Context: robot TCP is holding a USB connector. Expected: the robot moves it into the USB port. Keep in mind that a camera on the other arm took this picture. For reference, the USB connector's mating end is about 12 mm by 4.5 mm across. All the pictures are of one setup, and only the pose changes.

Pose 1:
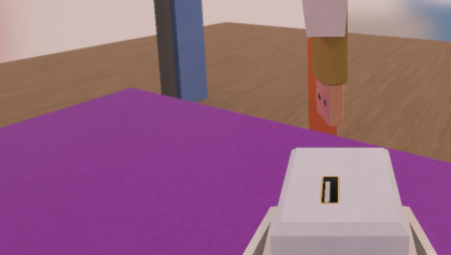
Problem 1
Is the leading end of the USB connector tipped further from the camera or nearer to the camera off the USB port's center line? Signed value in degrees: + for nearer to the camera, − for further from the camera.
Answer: +2

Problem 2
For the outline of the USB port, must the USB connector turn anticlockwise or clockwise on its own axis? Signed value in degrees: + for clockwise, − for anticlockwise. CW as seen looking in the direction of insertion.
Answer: +21

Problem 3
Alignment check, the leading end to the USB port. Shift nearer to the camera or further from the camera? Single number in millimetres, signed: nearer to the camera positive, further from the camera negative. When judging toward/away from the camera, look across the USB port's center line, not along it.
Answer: 0.0

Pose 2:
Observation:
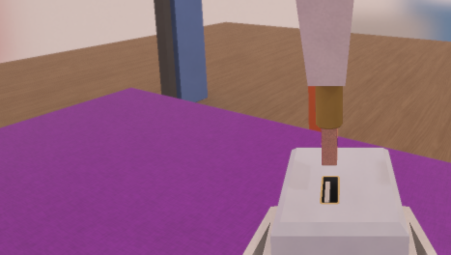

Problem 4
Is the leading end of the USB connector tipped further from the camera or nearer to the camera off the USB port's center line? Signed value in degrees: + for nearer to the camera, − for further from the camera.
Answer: 0

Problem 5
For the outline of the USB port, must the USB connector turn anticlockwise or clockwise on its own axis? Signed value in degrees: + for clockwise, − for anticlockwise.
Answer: 0

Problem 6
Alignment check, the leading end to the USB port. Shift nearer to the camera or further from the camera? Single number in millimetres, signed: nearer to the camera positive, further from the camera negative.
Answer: 0.0

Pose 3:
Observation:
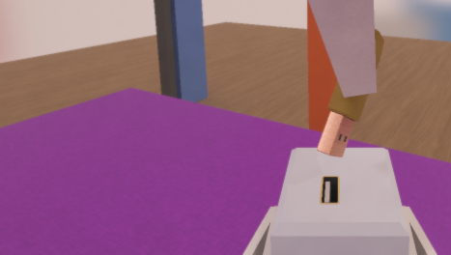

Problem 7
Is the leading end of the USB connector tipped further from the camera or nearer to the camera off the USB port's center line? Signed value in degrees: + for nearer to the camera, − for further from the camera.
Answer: +27

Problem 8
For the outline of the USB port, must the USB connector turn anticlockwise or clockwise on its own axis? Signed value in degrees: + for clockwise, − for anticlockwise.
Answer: -25

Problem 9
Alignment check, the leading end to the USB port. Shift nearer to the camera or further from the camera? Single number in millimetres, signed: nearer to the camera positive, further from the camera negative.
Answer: 0.0
